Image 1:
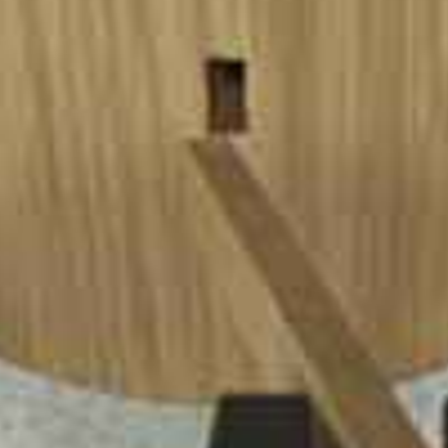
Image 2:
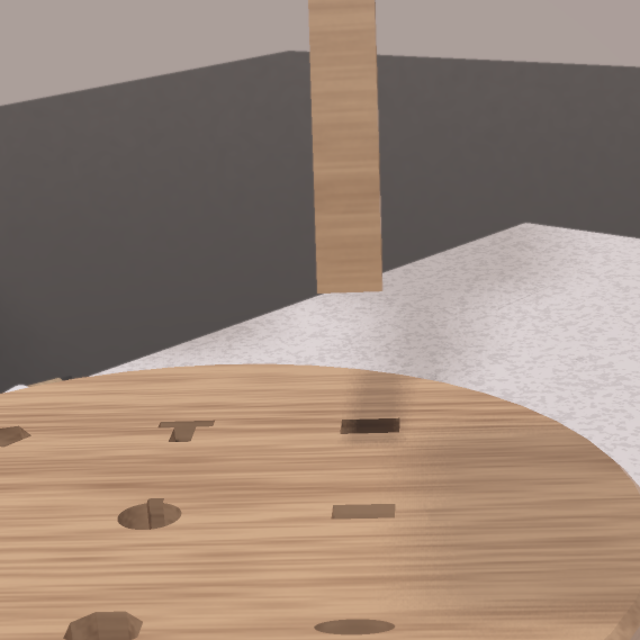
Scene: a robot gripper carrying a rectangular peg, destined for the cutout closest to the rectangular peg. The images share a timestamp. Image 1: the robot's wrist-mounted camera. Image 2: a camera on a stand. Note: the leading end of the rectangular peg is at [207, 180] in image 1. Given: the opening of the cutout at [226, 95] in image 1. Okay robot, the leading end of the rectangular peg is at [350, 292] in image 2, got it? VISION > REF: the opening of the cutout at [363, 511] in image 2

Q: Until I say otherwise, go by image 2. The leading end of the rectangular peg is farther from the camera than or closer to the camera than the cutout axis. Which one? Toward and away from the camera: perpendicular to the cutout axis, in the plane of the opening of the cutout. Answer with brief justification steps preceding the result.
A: Image 2: tip at [350, 292], cutout at [363, 511]
Image 1: tip at [207, 180], cutout at [226, 95]
Let g be the gap along the axis, d the offset away from image 2's camera, and s the offset to the right in image 2
s ≈ -0.3 mm
In image 2 it looks 29.2 mm out along the axis: 0.91 g + 0.42 d = 29.2
In image 1 it looks 0.6 mm across the axis (right is positive): 0.93 d + 0.36 s = 0.6
Solving: g = 31.7 mm, d = 0.8 mm
So: Farther
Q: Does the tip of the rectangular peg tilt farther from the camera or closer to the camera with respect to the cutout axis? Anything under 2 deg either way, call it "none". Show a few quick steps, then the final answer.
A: If it were straight, the rectangular peg would be seen about 74° from end-on
It's seen about 89° from end-on
Its rear end leans 89 - 74 = 15° farther from the camera, so its tip points closer to the camera
So: Closer
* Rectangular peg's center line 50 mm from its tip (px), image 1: [328, 393]
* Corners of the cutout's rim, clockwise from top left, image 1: [203, 56], [245, 57], [248, 134], [207, 133]
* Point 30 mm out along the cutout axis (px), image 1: [201, 178]
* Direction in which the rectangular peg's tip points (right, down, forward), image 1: [-0.27, -0.47, 0.84]
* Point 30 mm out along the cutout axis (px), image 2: [353, 306]
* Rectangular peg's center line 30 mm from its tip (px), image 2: [343, 62]
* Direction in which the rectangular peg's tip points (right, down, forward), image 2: [0.04, 0.99, 0.11]
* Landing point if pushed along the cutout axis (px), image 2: [360, 509]
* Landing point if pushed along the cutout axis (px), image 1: [232, 92]
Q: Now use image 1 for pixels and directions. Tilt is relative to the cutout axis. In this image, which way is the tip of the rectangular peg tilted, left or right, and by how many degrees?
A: Left, 15 degrees
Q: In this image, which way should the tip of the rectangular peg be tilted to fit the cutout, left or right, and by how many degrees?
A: Right, 15 degrees
